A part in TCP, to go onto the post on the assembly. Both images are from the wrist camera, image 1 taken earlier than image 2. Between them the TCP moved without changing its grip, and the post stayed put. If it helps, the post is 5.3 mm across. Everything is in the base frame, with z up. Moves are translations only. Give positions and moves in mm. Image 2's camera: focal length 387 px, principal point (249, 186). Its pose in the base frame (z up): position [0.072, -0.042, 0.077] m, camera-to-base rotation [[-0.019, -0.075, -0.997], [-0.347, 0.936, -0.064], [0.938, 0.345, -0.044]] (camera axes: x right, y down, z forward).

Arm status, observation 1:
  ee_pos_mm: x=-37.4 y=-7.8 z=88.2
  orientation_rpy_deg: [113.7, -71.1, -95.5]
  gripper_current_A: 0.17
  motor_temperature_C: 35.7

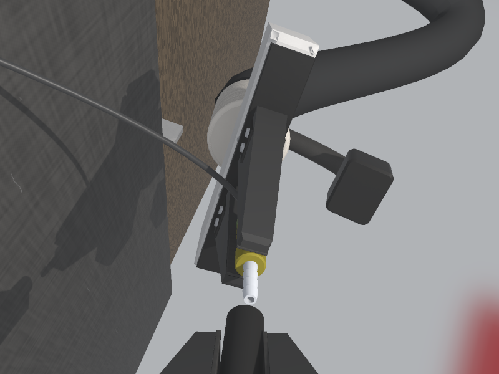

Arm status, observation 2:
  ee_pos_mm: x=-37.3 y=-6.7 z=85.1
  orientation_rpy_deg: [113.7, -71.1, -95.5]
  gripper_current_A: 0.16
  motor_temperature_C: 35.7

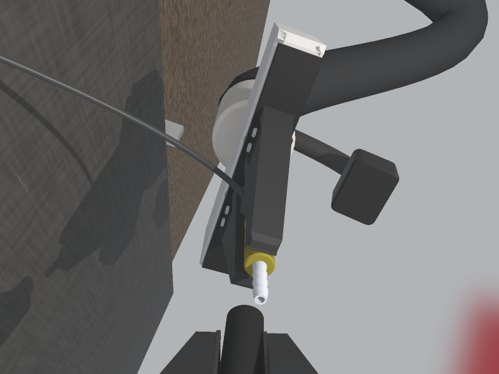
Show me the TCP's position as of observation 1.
x=-37.4 y=-7.8 z=88.2
